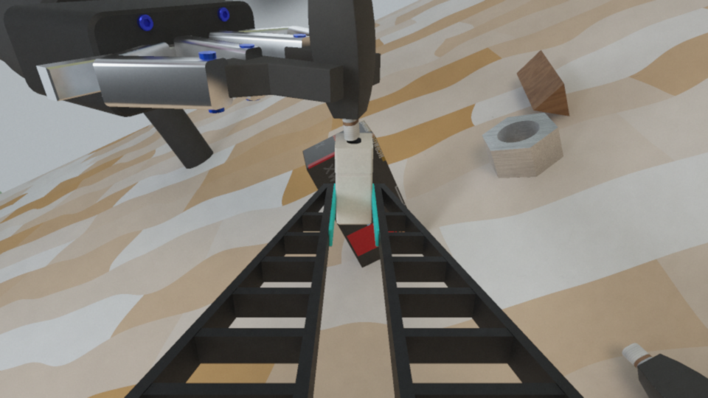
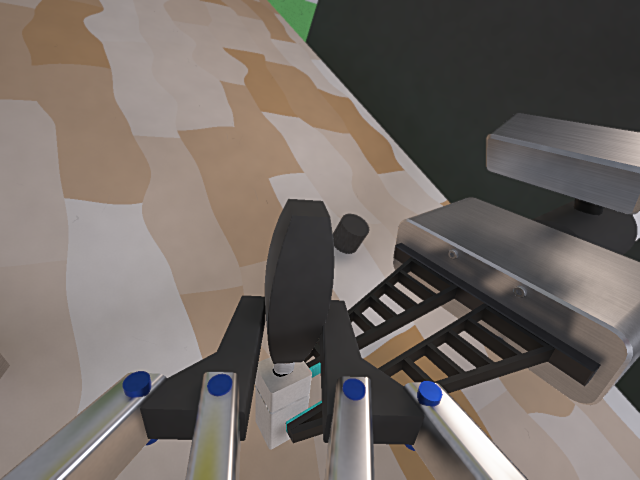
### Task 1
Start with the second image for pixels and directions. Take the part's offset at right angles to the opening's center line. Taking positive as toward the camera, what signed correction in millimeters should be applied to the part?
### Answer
-1 mm
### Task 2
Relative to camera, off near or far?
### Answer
Near
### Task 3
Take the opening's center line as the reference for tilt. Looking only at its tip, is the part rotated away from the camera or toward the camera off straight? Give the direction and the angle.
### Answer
Away from the camera, 3°
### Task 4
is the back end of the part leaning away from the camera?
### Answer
no
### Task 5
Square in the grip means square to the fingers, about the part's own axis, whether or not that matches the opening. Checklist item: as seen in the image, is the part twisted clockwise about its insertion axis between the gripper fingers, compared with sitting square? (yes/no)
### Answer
No
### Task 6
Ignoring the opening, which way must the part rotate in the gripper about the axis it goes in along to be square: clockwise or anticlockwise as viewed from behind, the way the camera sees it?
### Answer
clockwise
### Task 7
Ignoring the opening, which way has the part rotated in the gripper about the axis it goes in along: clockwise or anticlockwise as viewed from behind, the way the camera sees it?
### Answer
anticlockwise
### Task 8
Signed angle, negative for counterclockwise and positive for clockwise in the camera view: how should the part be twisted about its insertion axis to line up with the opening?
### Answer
-22°
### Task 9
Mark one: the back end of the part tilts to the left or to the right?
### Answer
right
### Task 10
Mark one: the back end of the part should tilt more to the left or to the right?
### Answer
left
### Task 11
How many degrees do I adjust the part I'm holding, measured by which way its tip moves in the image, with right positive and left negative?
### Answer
4°
